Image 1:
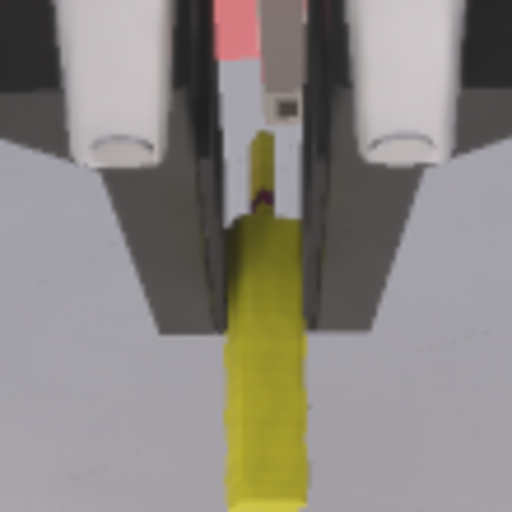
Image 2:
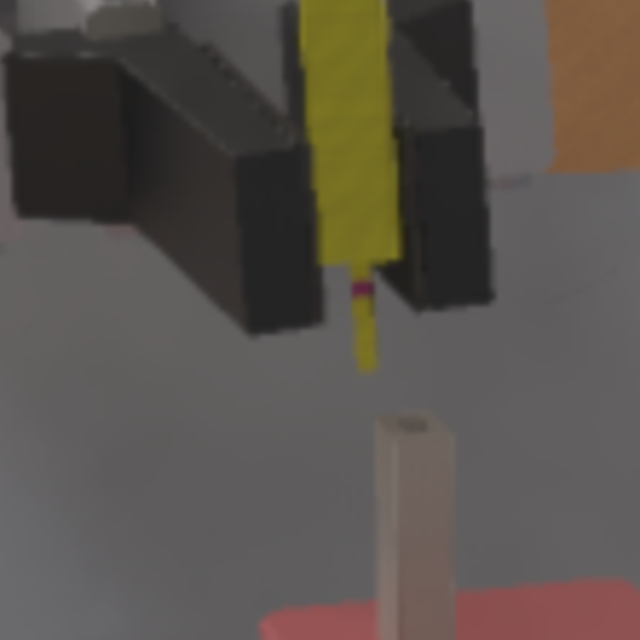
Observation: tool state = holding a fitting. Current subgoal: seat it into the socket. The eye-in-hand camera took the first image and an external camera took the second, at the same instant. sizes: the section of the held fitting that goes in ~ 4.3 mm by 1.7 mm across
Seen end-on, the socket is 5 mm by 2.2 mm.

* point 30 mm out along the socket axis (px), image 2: (407, 81)

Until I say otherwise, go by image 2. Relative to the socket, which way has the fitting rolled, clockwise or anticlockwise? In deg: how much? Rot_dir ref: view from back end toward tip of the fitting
Can't tell exactly from this view: probably between 46° clockwise and 7° anticlockwise. A closer look or another angle would help.
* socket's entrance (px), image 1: (288, 108)
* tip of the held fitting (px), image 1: (261, 138)

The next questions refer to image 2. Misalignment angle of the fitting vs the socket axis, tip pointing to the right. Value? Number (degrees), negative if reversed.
3

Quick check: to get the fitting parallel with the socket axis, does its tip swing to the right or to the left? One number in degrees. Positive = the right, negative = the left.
-3
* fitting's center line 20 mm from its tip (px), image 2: (351, 138)
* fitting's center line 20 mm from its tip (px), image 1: (264, 322)
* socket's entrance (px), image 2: (413, 425)
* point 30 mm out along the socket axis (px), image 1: (308, 379)
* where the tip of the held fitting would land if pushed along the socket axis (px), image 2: (369, 418)
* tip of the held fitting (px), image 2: (368, 365)
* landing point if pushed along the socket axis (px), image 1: (258, 96)

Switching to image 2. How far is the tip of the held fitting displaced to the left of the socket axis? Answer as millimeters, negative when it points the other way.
3.7
